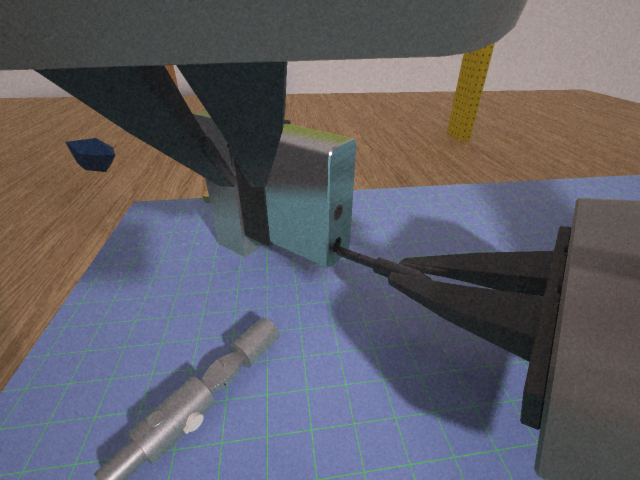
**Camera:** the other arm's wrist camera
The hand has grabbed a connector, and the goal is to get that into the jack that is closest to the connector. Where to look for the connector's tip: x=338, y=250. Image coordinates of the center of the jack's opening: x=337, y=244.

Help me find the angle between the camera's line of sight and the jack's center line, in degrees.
65°
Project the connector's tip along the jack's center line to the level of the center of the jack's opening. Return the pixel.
x=336, y=250
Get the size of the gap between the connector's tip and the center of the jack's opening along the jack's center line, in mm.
1 mm
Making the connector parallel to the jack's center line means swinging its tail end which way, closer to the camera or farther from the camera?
Farther
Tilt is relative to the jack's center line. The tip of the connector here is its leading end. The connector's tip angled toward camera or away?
away
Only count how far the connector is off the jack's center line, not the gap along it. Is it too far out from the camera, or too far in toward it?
Too far out from the camera, 3 mm.
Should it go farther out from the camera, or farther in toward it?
Farther in toward the camera, 3 mm.
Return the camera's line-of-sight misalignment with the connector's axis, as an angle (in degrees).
60°
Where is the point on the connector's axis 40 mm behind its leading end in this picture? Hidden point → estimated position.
x=391, y=270
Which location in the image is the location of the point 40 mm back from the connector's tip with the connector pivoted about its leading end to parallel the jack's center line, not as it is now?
x=392, y=272
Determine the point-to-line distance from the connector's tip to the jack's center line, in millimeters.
5 mm
